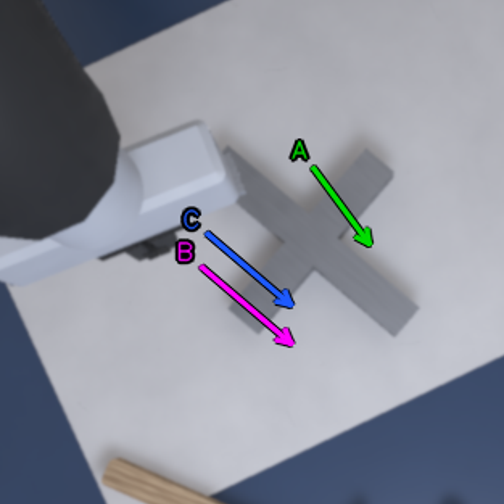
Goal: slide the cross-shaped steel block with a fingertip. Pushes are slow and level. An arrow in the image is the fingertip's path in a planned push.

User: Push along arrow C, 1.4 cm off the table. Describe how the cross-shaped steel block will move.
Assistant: It slides, and turns counterclockwise by about 25° (seen from above).
